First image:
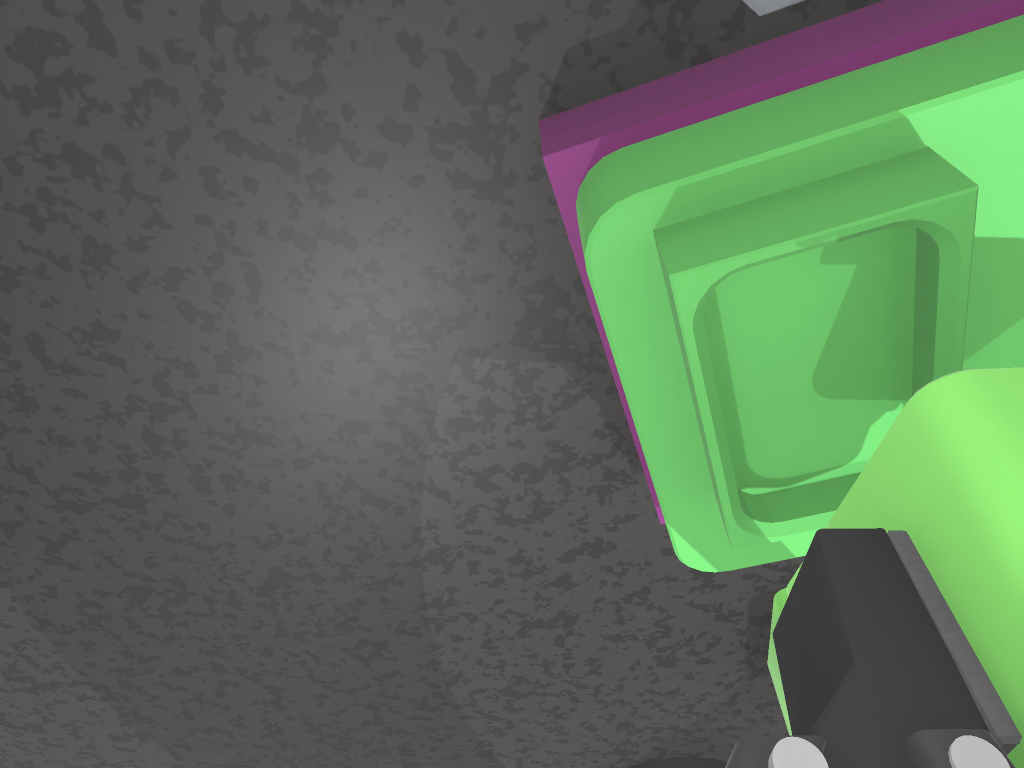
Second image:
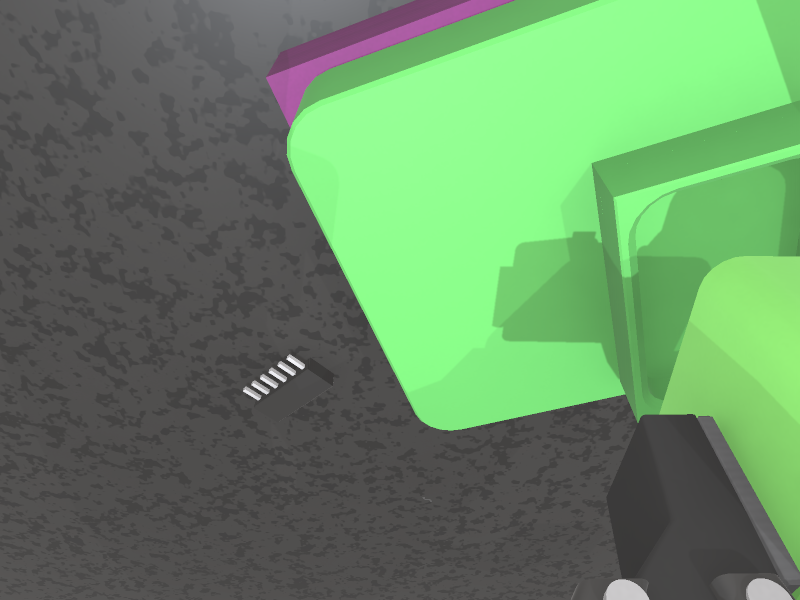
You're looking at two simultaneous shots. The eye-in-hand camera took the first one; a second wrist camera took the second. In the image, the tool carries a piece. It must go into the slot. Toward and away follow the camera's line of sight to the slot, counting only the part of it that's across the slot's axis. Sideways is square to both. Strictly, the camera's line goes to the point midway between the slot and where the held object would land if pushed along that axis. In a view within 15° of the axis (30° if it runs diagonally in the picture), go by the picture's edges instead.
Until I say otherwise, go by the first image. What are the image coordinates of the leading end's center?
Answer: (941, 502)
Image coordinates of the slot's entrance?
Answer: (830, 407)
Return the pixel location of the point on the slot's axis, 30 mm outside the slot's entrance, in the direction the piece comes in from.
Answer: (909, 553)
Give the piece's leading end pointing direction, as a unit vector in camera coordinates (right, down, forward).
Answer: [-0.05, -0.74, 0.67]
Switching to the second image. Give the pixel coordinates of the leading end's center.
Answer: (749, 398)
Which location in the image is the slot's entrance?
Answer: (731, 306)
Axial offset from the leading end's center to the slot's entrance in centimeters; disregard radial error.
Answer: 2.31 cm
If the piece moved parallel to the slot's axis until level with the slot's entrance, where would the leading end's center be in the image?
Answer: (695, 315)
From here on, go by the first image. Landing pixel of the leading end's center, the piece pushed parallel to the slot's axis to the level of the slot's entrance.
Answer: (874, 397)
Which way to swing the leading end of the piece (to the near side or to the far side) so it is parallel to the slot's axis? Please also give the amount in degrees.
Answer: far side, 9°
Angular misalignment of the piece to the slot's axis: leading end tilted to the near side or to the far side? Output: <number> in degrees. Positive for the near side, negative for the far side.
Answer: 9
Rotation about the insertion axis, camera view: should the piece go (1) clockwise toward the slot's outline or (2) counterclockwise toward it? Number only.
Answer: 2
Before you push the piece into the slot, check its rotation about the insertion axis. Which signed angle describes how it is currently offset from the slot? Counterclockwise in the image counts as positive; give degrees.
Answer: -19°
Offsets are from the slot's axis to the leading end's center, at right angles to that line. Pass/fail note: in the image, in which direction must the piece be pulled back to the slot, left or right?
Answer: Left
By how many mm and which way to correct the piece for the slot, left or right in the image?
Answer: 6.8 mm left
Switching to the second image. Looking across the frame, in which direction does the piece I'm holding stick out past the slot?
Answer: To the left.
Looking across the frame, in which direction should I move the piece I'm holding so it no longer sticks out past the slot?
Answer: To the right.
